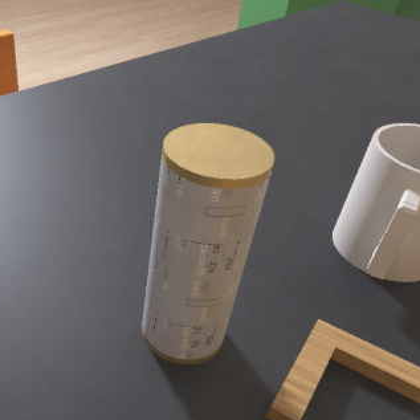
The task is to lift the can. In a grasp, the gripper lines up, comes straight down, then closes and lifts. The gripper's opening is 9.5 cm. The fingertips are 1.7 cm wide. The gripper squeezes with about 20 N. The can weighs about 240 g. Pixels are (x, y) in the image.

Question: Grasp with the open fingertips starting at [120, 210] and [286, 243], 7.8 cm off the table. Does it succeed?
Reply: Yes.
